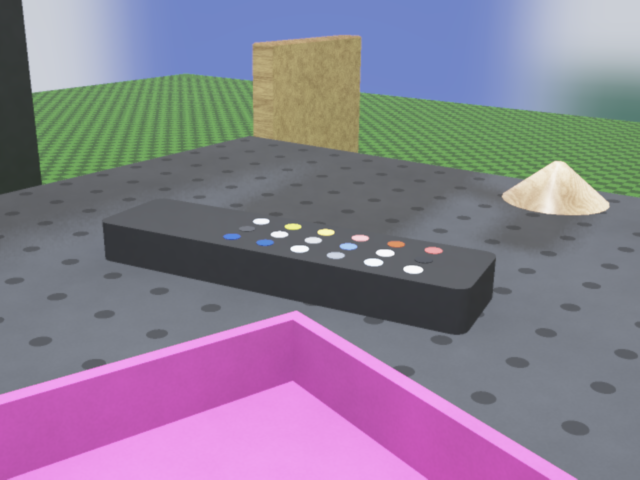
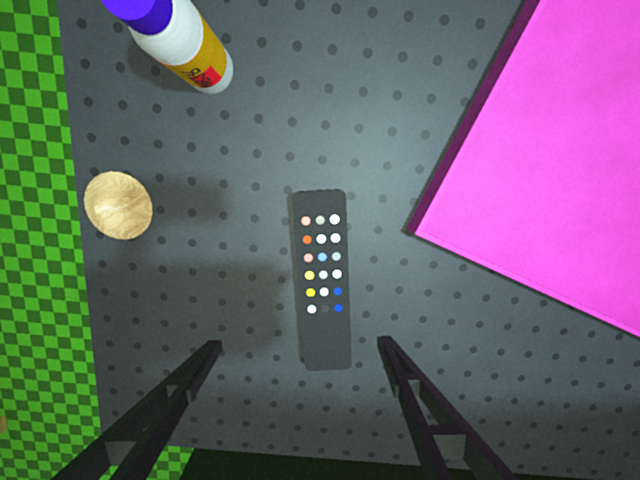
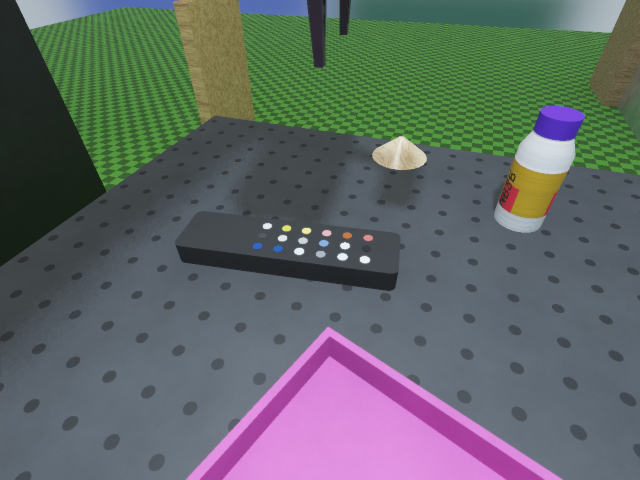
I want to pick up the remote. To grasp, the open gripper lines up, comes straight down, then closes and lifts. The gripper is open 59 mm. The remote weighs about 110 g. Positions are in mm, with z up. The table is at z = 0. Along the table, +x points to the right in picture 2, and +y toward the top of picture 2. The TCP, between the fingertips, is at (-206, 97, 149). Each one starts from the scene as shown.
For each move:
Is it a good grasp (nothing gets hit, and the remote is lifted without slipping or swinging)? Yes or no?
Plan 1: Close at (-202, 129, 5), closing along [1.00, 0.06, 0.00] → Yes
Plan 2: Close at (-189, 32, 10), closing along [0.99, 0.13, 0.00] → Yes
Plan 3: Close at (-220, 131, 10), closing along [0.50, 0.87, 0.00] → No
